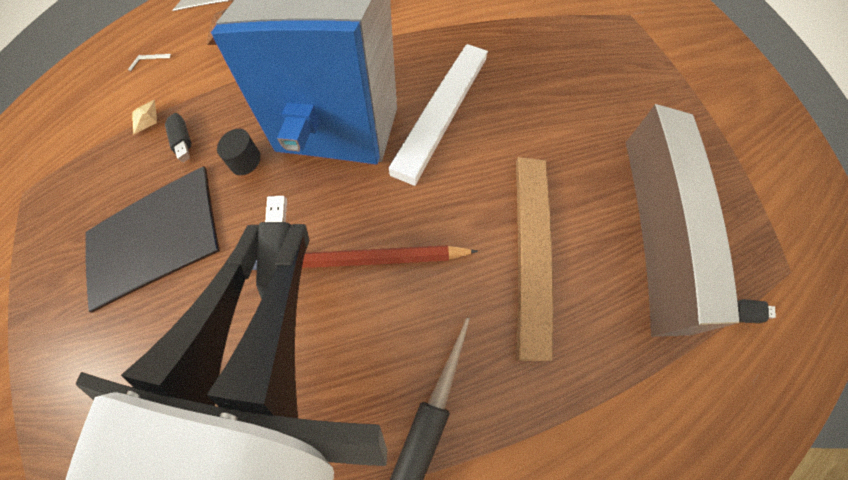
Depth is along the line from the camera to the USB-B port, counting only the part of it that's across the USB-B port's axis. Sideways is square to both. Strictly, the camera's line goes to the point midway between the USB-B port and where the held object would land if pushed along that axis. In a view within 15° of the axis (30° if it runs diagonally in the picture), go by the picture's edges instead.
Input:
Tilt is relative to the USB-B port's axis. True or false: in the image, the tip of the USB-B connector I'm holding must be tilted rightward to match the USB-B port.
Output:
True

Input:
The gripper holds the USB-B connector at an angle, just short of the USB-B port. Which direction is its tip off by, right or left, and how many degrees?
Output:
Left, 15 degrees

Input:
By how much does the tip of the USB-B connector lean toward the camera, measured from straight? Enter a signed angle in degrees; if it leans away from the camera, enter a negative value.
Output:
6°

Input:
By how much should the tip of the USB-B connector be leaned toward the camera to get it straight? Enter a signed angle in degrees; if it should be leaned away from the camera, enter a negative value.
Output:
-6°

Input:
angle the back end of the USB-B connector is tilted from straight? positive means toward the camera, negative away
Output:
-6°

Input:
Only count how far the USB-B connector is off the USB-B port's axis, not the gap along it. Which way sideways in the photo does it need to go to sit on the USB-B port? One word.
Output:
left

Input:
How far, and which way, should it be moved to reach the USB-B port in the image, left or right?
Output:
4.1 mm left

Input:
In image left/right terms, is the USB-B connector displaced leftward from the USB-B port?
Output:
No
